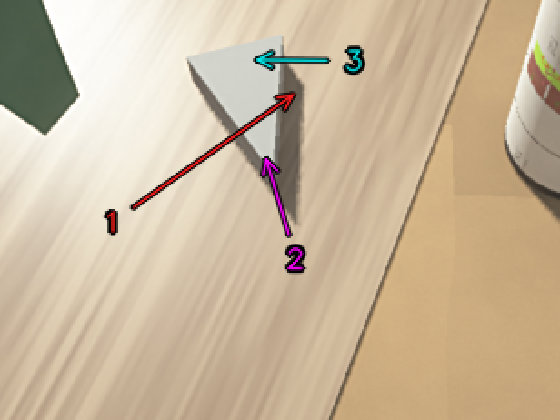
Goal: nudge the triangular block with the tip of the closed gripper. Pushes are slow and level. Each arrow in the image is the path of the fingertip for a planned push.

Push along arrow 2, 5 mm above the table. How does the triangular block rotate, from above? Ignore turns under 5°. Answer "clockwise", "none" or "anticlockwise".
none
